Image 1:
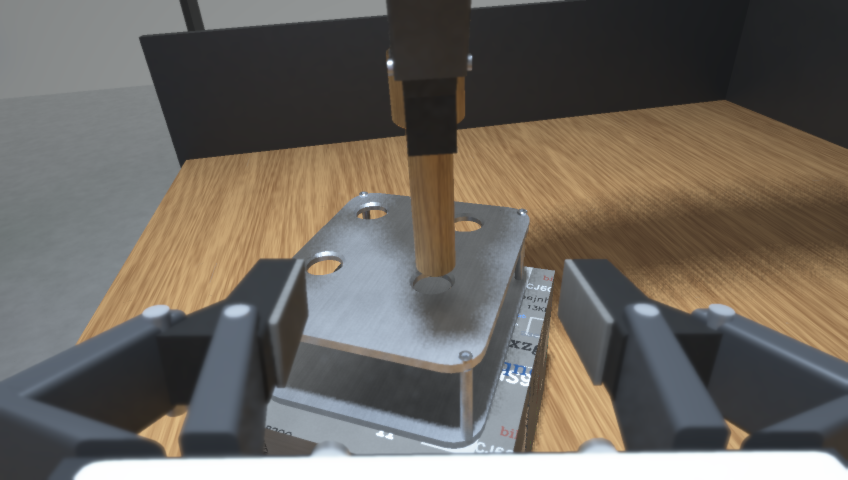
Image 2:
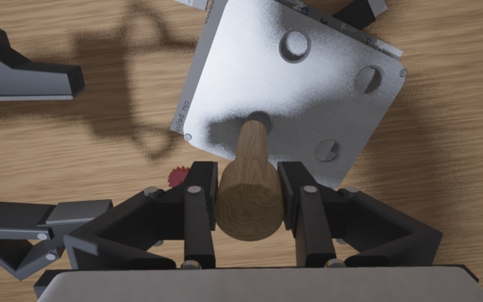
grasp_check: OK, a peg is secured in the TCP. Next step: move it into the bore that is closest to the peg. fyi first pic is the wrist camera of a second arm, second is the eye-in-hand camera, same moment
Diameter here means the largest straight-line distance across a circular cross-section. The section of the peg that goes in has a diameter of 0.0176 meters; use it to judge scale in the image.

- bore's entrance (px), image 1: (432, 280)
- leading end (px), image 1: (435, 267)
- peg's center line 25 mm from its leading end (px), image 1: (433, 220)
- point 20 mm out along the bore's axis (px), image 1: (430, 243)
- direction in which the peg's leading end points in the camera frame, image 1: [0.05, 0.81, 0.58]
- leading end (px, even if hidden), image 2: (253, 131)
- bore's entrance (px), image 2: (259, 124)
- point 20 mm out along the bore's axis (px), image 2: (261, 134)
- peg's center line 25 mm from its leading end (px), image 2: (252, 145)
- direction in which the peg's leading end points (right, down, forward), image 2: [0.06, -0.39, 0.92]
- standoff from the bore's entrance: 10.3 mm
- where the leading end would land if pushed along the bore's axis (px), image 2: (252, 127)
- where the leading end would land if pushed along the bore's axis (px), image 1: (436, 286)
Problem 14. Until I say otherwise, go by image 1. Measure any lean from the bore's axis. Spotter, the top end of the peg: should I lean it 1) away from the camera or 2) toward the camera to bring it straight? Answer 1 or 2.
1
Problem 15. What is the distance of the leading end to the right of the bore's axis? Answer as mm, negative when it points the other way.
+1.9
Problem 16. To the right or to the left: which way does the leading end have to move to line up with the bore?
left
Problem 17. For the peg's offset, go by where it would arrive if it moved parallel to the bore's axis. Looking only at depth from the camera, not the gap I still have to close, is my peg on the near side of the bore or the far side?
It's on the near side.
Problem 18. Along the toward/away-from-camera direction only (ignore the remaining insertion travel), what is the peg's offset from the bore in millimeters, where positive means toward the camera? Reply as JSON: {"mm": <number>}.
{"mm": 4.6}
